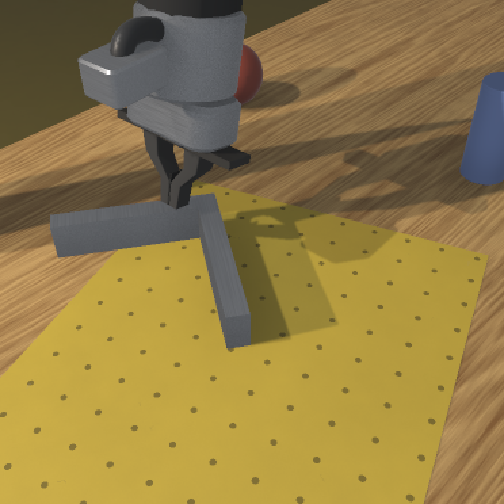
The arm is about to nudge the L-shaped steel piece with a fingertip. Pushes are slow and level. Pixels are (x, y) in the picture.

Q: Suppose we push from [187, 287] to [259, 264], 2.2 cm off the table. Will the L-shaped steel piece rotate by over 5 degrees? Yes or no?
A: Yes
